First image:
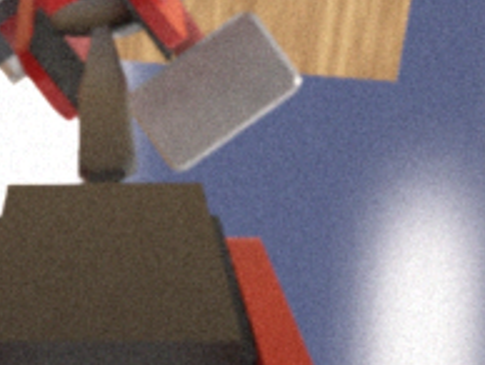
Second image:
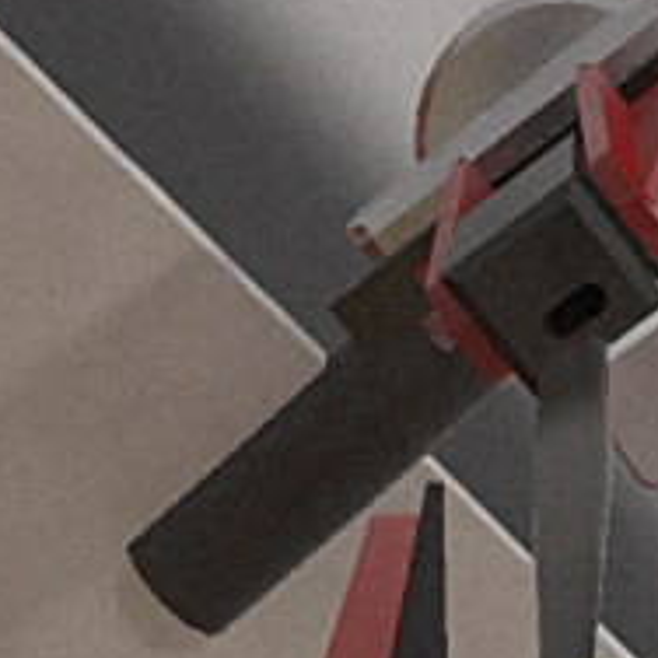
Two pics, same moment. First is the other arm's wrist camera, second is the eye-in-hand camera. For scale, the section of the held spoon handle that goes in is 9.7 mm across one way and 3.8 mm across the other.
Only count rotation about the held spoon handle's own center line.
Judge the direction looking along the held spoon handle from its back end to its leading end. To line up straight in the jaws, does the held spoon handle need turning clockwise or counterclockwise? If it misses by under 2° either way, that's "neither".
Clockwise
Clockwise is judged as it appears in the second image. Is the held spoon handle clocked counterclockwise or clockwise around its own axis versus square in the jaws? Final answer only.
Counterclockwise
